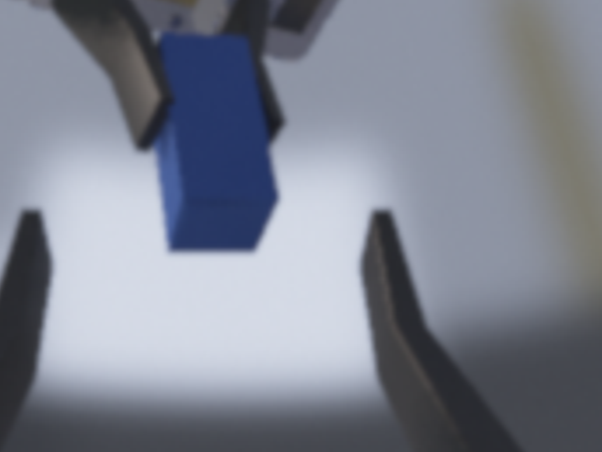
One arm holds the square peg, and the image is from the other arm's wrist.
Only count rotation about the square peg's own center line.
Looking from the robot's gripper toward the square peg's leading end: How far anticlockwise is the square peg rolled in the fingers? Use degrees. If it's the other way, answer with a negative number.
-14.7
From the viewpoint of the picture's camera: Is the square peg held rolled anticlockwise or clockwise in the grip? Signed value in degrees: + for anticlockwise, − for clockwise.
14.7
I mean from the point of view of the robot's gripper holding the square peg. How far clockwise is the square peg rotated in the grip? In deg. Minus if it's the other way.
14.7
